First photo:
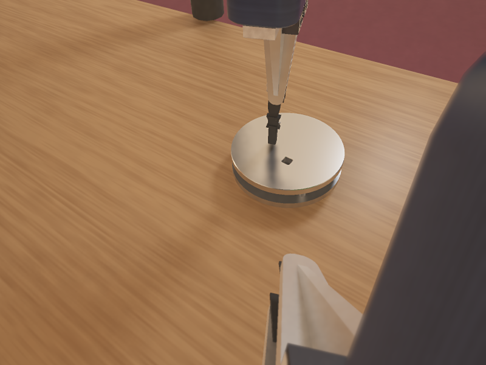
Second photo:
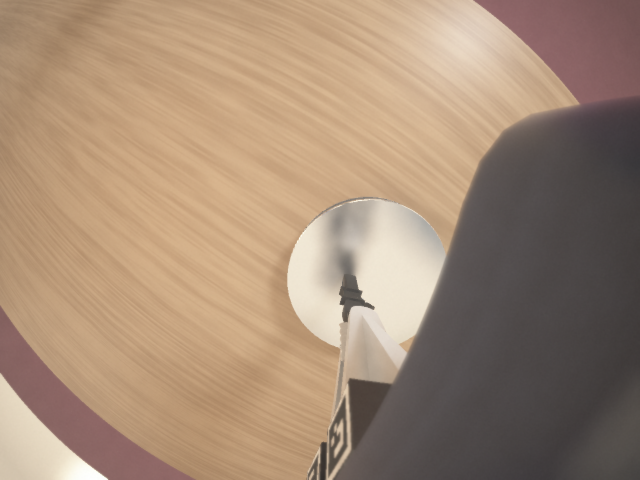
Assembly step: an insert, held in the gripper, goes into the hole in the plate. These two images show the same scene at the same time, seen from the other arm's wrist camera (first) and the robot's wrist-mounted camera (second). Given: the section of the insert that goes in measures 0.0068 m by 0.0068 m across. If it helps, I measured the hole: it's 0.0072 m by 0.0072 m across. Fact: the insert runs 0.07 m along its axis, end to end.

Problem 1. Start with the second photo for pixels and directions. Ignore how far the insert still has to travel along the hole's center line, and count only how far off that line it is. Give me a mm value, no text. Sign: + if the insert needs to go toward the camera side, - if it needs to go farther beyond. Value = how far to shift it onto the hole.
-21.2
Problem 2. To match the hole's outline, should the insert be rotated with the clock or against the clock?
with
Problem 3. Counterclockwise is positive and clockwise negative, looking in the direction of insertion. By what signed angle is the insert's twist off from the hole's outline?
+21.6°
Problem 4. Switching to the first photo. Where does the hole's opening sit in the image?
[287, 160]
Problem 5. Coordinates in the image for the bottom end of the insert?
[272, 141]
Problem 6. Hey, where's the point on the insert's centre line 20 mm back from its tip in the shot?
[273, 122]
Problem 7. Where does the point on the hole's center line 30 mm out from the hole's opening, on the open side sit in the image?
[289, 131]
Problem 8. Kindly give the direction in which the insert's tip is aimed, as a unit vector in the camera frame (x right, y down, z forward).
[0.03, 0.65, 0.76]
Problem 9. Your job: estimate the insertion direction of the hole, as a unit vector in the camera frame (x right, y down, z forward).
[0.04, 0.66, 0.75]
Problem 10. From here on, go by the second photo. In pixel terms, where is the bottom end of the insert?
[348, 280]
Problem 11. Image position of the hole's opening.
[367, 309]
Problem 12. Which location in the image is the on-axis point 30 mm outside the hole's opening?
[372, 337]
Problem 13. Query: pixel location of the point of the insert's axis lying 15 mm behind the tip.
[350, 291]
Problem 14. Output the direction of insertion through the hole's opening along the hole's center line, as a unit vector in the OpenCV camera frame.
[0.06, -0.23, 0.97]
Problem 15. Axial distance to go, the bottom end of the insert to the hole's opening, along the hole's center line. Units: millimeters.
3.0 mm
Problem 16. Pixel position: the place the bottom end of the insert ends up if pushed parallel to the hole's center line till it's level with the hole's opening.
[348, 278]
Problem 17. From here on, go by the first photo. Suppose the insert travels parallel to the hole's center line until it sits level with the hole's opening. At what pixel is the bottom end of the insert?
[272, 144]
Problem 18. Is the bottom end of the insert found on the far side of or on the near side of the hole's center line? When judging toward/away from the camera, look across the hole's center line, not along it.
far side
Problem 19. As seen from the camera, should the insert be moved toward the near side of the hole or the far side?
near
